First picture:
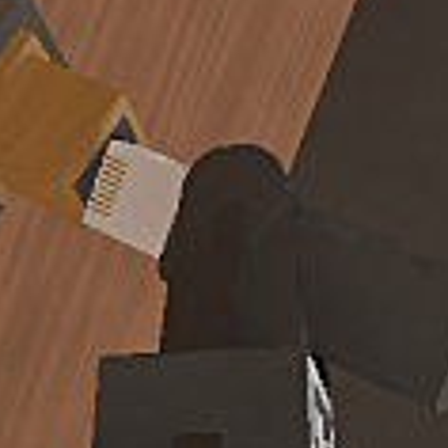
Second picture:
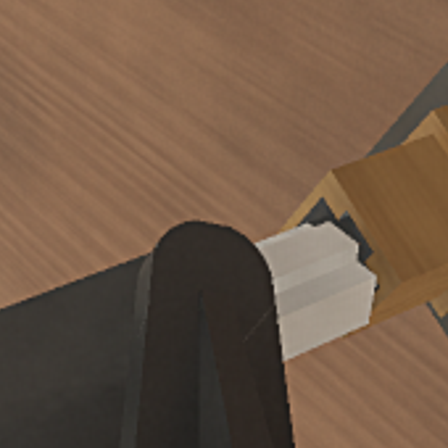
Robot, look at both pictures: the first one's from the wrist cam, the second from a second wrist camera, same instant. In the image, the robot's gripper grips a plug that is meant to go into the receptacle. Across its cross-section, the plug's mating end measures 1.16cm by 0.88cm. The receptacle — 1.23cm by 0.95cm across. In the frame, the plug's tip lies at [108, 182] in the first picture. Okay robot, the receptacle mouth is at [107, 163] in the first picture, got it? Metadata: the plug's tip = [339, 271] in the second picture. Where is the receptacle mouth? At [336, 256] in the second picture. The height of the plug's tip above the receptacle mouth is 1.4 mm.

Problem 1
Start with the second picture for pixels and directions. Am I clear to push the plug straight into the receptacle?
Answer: No. Tilt the plug's rear end 2° to the near side, pivoting on its tip. Turn it 28° clockwise, as seen from its rear end. Move the plug 2 mm toward the top of the picture and 1 mm to the far side. Then slide it straight in.
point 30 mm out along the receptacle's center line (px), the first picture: [297, 252]
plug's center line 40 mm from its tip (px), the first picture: [370, 300]
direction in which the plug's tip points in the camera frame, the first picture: [-0.82, -0.35, 0.45]
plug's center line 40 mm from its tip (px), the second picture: [28, 401]
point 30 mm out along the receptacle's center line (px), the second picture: [117, 343]
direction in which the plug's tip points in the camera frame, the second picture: [0.83, -0.32, 0.45]
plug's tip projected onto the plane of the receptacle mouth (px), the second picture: [348, 268]
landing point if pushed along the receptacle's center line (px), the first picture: [100, 178]
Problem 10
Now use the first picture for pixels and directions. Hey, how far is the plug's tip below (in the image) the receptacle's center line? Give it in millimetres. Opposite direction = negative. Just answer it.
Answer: 2
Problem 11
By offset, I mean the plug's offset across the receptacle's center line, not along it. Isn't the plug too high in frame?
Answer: No
